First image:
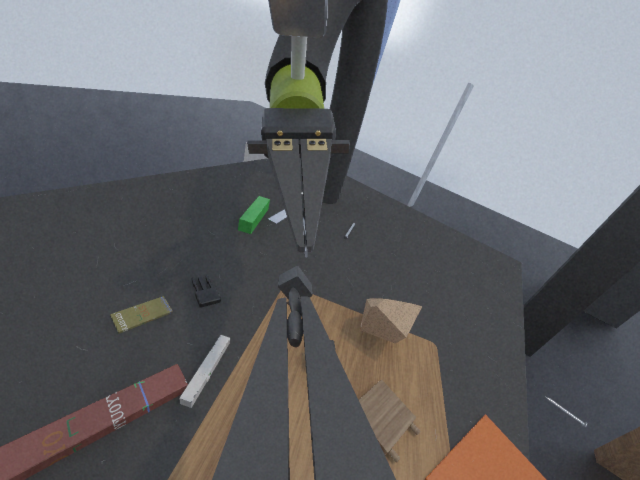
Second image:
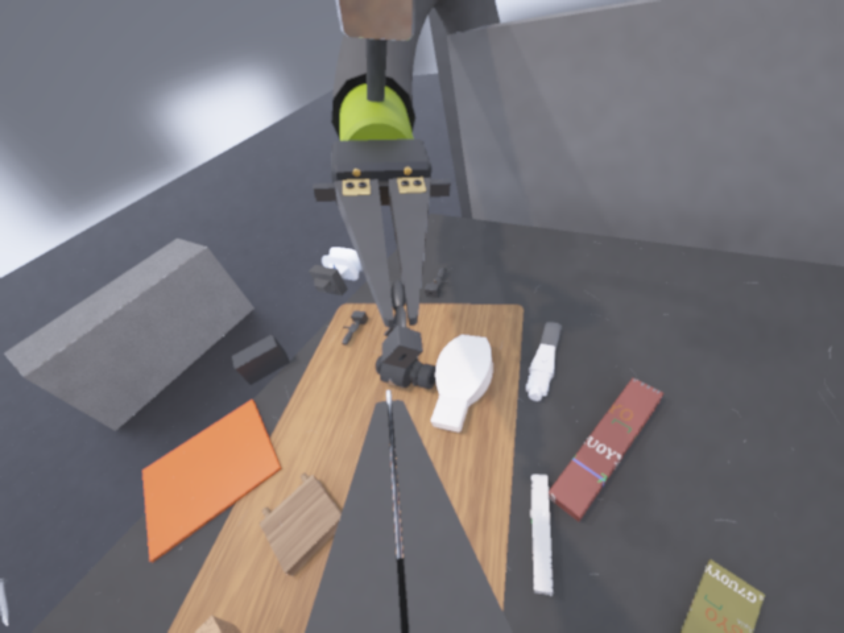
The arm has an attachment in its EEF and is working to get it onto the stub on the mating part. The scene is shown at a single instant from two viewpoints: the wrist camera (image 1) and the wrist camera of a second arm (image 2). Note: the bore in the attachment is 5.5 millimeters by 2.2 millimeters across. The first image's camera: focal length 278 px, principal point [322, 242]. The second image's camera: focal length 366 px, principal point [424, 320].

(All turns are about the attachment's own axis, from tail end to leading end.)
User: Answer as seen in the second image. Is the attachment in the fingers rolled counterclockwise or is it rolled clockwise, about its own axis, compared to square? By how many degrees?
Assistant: clockwise, 30°
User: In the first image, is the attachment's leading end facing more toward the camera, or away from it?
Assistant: away
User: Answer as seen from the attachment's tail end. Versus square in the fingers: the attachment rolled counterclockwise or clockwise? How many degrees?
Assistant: counterclockwise, 30°
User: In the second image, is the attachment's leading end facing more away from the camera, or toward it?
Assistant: toward
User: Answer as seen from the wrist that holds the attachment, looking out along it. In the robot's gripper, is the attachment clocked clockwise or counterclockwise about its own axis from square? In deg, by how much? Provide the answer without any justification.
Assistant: counterclockwise, 30°
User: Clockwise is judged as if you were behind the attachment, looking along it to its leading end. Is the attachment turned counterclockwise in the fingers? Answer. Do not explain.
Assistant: yes
